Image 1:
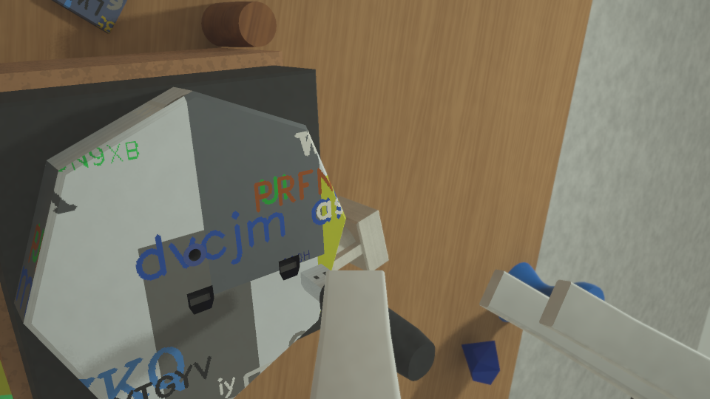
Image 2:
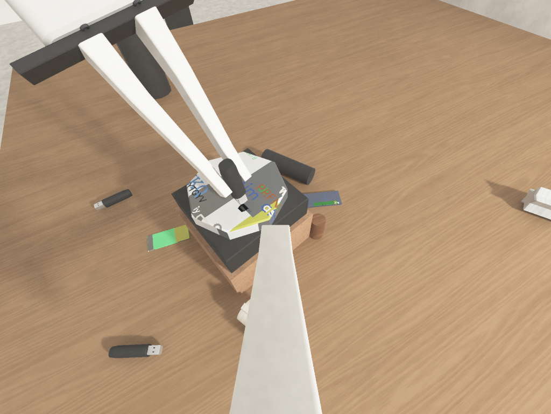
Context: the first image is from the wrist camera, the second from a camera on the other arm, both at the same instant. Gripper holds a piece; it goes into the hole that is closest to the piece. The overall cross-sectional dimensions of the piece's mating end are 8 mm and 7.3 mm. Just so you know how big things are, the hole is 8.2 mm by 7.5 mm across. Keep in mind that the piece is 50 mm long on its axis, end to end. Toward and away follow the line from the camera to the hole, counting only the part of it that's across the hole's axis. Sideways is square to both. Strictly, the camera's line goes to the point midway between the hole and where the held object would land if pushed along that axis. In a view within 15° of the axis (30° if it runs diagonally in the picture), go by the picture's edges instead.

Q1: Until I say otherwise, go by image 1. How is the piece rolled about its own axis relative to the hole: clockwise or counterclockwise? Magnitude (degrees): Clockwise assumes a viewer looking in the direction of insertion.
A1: counterclockwise, 3°
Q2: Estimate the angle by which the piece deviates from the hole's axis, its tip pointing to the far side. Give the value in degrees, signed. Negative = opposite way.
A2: -4
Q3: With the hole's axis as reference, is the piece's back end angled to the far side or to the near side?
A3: far side
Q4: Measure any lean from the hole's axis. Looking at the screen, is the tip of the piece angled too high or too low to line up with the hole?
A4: Too high
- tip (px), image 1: [310, 277]
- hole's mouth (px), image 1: [289, 267]
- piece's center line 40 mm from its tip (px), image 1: [396, 342]
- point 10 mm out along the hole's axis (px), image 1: [306, 278]
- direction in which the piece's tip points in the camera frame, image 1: [-0.63, -0.34, 0.70]
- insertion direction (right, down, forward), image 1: [-0.64, -0.23, 0.73]
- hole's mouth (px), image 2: [242, 208]
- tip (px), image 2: [241, 200]
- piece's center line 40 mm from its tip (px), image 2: [229, 172]
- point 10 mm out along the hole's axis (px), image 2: [241, 201]
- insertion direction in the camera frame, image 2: [0.03, 0.56, 0.82]
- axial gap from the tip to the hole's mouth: 12 mm
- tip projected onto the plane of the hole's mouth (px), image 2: [243, 207]
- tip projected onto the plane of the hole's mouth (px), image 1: [290, 265]
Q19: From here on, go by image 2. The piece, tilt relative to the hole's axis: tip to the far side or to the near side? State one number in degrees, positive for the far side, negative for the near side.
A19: 2
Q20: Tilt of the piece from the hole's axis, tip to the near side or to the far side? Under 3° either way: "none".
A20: none
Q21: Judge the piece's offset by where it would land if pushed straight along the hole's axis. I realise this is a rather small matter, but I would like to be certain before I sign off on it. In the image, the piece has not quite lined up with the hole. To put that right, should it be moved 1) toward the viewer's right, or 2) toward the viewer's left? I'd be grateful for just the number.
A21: 2
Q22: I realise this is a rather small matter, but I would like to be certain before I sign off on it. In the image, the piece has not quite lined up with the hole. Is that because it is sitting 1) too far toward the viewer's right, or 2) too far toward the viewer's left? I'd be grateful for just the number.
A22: 1
